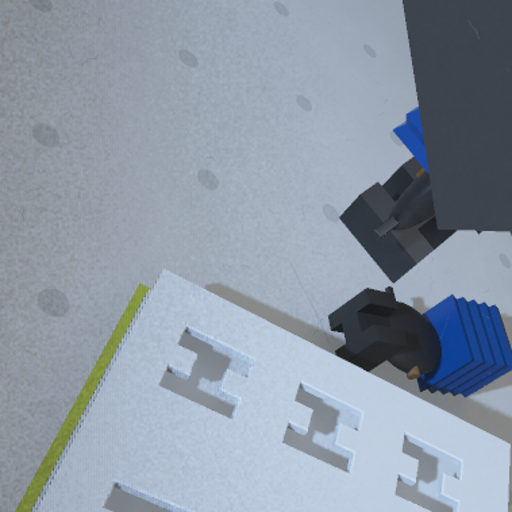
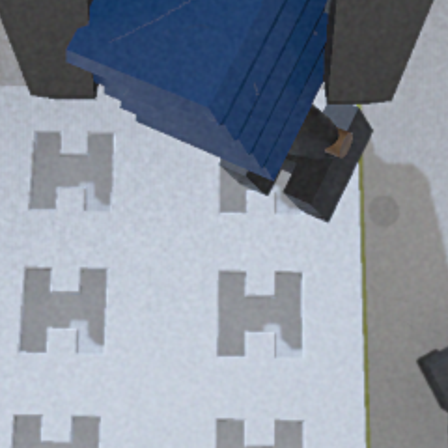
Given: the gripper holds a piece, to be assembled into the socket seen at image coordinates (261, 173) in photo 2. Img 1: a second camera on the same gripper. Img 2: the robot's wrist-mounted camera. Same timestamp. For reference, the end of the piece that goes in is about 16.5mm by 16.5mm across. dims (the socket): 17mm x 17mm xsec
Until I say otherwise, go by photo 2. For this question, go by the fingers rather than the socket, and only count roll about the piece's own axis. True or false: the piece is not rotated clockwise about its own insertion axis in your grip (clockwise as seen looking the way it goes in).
False

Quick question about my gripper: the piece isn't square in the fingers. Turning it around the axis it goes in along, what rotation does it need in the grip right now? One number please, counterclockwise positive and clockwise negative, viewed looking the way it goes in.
28°

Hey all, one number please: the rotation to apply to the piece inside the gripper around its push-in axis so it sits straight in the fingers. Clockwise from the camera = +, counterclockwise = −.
-28°

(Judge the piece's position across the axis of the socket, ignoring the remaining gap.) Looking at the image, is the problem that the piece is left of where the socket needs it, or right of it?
It's right of it.

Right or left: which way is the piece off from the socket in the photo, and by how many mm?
Right, 5.1 mm

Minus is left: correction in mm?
-5.1 mm

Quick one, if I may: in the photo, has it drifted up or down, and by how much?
Down, 12.2 mm

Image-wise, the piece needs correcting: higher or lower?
Higher

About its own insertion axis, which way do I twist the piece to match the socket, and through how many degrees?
Counterclockwise, through 27 degrees.

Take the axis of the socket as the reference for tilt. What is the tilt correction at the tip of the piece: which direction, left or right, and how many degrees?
Left, 19°

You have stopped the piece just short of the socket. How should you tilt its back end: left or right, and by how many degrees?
Right, 19°

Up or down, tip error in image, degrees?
Down 4°
